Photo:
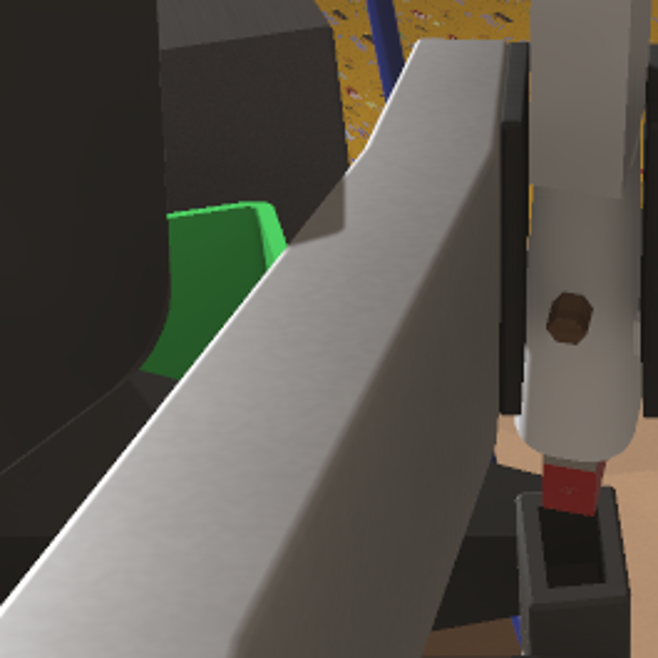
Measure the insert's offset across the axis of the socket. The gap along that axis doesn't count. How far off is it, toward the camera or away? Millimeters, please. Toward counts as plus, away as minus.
+1.3 mm

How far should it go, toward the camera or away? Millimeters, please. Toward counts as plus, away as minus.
-1.3 mm

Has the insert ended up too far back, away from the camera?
No

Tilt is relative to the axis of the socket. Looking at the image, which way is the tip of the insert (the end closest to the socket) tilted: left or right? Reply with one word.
left

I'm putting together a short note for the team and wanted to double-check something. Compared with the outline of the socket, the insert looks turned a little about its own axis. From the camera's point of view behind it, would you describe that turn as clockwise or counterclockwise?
Clockwise

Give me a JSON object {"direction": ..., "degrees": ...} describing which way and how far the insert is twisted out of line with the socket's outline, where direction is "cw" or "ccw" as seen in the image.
{"direction": "cw", "degrees": 17.5}

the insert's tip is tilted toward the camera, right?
yes

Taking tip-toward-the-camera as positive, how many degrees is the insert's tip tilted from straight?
1.8 degrees

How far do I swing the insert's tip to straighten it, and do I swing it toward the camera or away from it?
1.8°, away from the camera

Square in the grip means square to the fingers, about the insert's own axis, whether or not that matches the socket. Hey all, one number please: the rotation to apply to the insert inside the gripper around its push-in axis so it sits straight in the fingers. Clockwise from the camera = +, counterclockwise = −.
-10.1°
